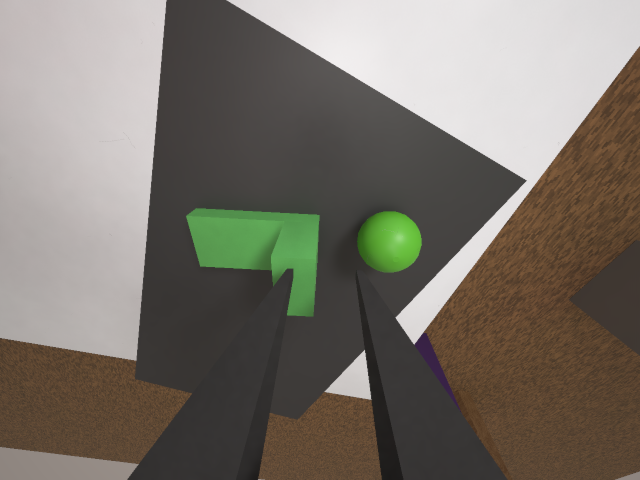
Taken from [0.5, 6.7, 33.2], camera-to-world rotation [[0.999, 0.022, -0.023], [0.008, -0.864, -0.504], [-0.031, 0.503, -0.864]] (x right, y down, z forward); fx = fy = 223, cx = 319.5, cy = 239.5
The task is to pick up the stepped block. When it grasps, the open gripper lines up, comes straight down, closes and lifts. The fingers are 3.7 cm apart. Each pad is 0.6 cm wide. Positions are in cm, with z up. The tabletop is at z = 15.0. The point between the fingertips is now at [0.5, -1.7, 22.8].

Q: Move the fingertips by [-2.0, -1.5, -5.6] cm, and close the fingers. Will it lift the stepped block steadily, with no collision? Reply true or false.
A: true

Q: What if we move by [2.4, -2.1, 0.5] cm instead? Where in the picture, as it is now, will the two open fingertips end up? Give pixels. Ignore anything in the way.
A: [332, 304] and [391, 306]

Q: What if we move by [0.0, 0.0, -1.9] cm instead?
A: [297, 253] and [352, 254]

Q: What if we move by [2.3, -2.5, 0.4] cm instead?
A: [330, 307] and [389, 309]

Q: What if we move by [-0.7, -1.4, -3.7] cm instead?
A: [291, 255] and [339, 256]

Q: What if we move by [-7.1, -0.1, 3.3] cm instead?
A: [135, 313] and [212, 315]

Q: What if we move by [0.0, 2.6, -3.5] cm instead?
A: [298, 208] and [353, 209]

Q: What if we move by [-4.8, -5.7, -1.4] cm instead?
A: [239, 317] and [286, 318]
